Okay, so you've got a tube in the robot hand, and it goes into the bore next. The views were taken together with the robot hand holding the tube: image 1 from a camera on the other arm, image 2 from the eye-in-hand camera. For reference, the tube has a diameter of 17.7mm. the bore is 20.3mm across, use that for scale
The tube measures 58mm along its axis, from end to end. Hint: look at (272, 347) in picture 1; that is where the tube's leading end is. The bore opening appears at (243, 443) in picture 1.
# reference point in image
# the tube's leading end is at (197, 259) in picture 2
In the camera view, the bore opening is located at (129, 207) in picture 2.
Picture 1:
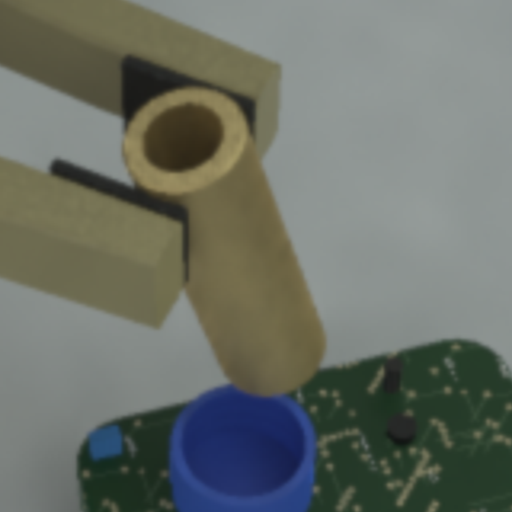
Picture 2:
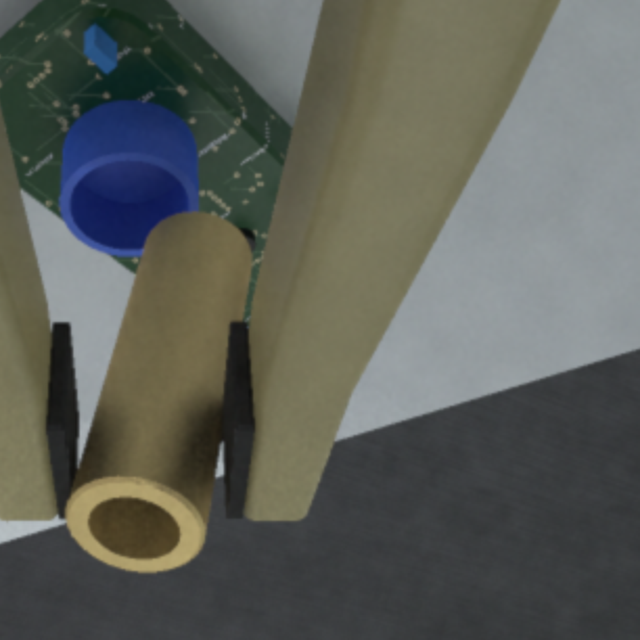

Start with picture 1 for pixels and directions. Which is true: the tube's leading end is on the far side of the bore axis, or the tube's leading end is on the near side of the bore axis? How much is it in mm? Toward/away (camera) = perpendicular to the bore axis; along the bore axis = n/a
Far side, 10.5 mm
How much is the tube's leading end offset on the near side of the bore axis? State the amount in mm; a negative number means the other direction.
-10.5
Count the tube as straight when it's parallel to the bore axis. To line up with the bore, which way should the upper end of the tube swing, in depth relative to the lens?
Away from the lens
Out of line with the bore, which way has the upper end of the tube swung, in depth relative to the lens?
Toward the lens
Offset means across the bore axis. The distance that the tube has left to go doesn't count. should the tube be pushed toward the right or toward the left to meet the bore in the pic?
toward the left
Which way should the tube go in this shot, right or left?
It should go left.
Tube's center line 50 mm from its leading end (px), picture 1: (197, 172)
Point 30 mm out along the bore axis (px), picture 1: (247, 337)
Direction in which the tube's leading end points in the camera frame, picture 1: [0.24, 0.53, 0.82]
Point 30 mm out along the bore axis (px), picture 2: (127, 344)
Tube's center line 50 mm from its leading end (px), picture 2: (145, 480)
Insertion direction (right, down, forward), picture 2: [0.01, -0.83, 0.56]
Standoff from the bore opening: 12.5 mm
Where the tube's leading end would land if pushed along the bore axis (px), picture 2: (195, 204)
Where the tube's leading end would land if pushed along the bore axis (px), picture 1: (269, 390)
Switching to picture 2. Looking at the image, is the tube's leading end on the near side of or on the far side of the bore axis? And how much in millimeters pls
Near side, 0.2 mm
